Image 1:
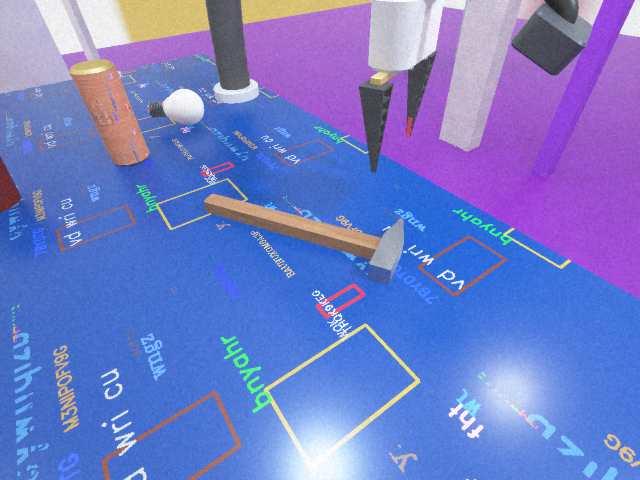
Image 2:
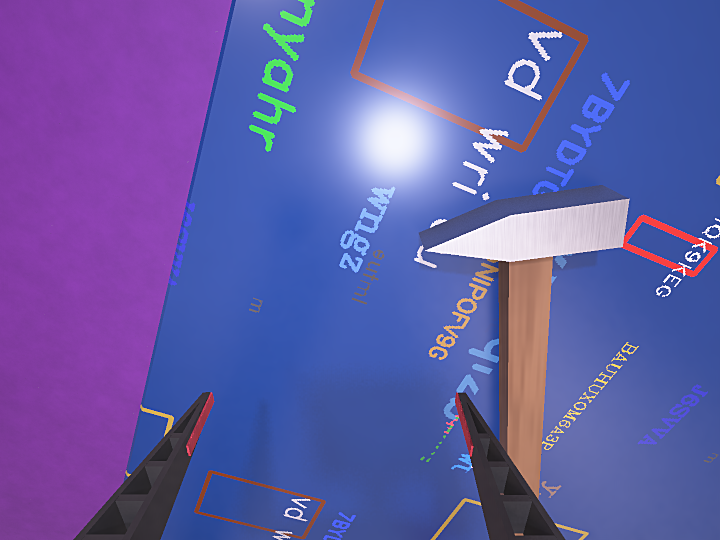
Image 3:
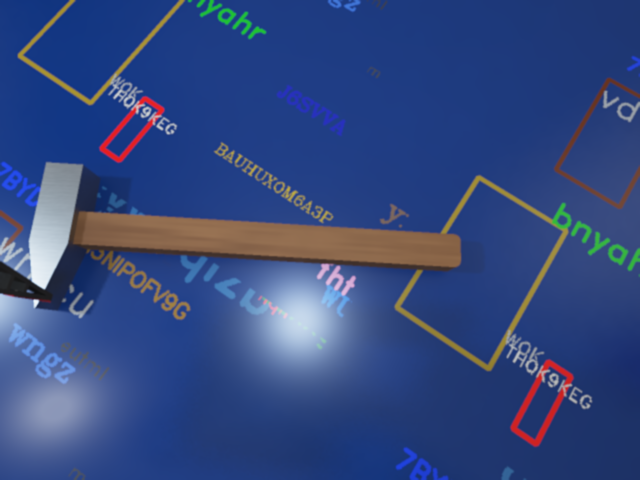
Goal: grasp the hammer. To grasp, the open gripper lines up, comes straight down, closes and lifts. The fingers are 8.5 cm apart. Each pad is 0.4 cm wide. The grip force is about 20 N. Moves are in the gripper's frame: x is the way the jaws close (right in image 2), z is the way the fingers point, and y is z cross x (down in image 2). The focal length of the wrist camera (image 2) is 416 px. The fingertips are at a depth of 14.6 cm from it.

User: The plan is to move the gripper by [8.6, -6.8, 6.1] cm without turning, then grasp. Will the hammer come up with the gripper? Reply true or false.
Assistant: false
